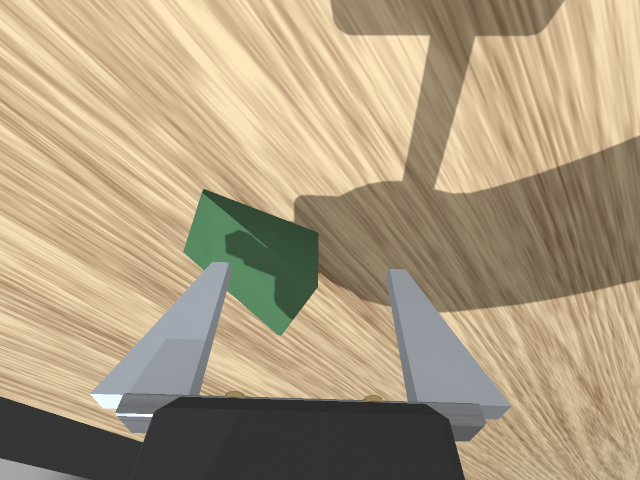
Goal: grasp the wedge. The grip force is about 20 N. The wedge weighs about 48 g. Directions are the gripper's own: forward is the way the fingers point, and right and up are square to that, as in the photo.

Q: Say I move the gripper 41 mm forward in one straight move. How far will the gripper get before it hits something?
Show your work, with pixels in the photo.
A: Path of the gripper's tip: [309, 270] to [312, 210]
Height above the table: 38 mm to -3 mm
After 22 mm, a finger hits the wedge at [240, 237].
Answer: About 22 mm

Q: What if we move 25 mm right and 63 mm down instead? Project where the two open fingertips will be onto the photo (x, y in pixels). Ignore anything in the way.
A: [292, 350] and [412, 354]

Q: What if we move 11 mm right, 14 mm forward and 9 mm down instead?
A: [262, 260] and [402, 265]

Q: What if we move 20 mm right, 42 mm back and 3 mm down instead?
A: [265, 371] and [462, 377]

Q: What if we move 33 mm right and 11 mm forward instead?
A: [311, 252] and [458, 258]

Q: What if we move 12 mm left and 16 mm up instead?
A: [192, 237] and [363, 244]
